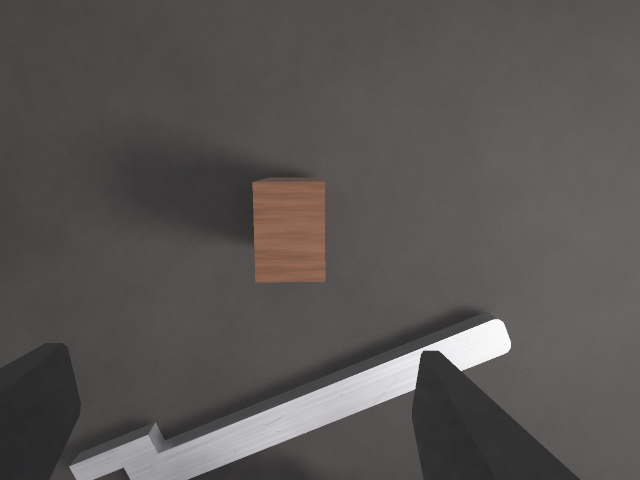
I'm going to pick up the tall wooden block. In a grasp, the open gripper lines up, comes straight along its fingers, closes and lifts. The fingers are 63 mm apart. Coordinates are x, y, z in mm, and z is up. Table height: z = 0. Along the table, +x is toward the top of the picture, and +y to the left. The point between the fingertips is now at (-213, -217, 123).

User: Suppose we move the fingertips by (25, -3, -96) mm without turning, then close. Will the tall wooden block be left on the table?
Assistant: No.

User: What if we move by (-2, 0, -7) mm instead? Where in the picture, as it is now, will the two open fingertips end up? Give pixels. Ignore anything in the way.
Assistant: (92, 369) and (408, 375)
